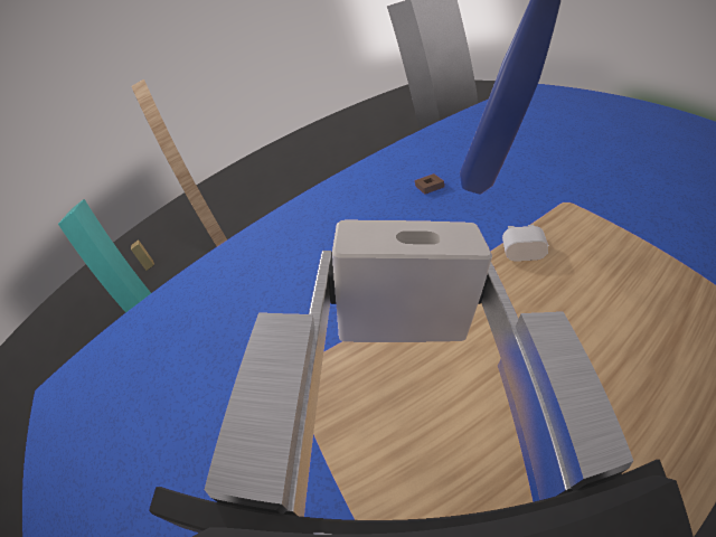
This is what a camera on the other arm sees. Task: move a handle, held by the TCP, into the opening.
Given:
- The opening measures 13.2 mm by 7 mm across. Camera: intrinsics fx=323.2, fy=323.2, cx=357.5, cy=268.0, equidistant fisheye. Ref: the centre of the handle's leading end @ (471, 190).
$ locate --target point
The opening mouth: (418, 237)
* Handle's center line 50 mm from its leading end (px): (536, 30)
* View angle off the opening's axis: 58 degrees
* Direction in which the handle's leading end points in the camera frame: [-0.21, 0.71, 0.67]
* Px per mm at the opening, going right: 3.4
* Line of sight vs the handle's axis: 68 degrees
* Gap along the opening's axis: 12.3 mm
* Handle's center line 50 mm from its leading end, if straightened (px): (490, 17)
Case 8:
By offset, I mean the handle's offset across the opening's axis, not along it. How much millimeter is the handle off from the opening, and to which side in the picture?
13.3 mm to the right
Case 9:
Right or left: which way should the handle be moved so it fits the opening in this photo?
left
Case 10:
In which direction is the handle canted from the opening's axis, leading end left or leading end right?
Left
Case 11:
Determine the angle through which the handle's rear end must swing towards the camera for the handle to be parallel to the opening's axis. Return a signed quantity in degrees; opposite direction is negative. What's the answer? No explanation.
-1
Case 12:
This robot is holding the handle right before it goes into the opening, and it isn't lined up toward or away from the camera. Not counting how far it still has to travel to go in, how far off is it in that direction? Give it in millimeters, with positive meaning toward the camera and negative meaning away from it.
-11.5 mm
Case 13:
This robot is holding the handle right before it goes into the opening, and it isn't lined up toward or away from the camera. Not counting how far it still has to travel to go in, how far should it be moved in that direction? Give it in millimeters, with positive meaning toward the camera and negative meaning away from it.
+11.5 mm
